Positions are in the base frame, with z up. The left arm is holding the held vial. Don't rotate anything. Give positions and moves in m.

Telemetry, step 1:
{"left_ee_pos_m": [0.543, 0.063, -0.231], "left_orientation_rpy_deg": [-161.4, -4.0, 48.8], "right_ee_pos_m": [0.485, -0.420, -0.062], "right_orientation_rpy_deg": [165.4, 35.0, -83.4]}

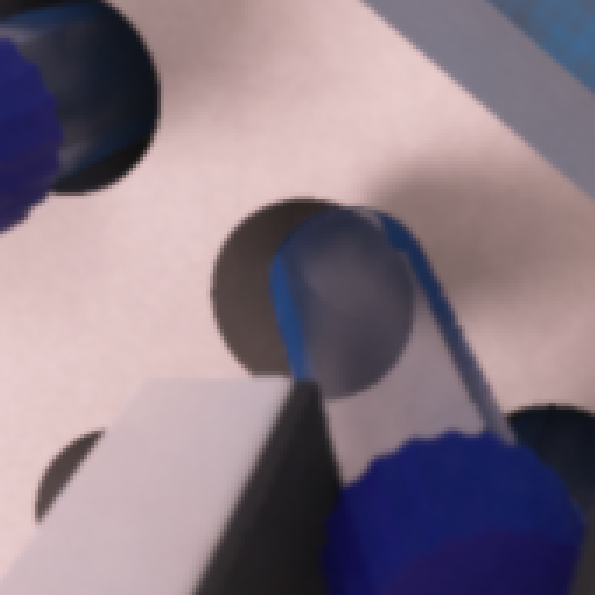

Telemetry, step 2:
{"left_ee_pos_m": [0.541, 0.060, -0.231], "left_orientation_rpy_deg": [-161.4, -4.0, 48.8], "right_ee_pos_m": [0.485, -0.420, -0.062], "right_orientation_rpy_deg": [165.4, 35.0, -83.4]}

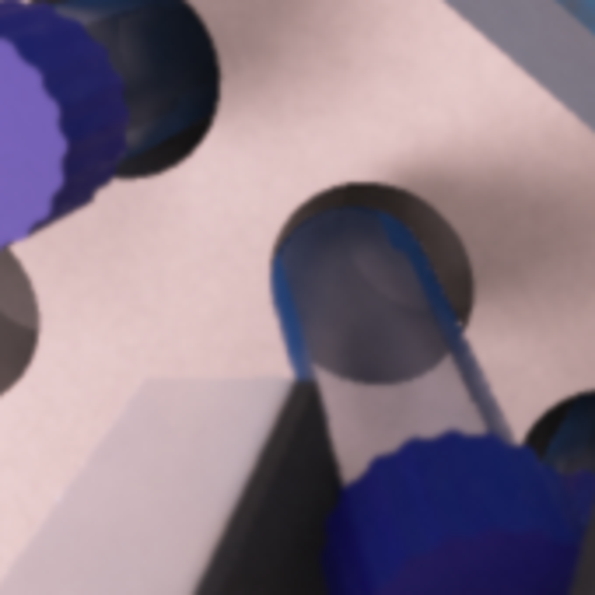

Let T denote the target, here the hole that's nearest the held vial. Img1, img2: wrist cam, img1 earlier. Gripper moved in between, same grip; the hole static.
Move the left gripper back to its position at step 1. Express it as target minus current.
[0.002, 0.003, 0.000]

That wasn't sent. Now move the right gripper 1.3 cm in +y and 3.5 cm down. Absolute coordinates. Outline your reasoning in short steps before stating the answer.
Now at [0.485, -0.420, -0.062]
Move by [0.000, 0.013, -0.035]
x: 0.485 + 0.000 = 0.485
y: -0.420 + 0.013 = -0.407
z: -0.062 - 0.035 = -0.097
Final answer: [0.485, -0.407, -0.097]
